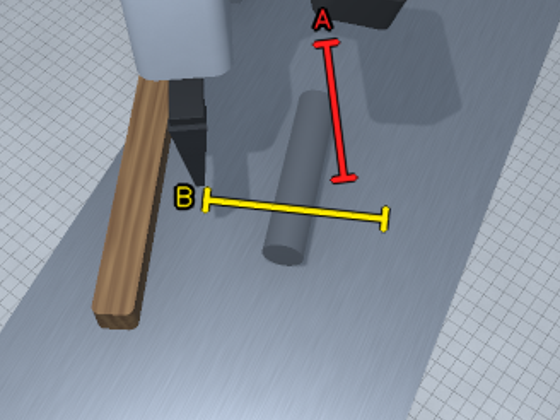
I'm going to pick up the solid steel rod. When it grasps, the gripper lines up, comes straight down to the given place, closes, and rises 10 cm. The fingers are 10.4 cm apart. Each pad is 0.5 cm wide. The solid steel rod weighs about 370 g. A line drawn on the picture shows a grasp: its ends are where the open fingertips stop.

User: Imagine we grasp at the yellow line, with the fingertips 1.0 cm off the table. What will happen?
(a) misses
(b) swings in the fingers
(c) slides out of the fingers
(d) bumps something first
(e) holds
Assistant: e
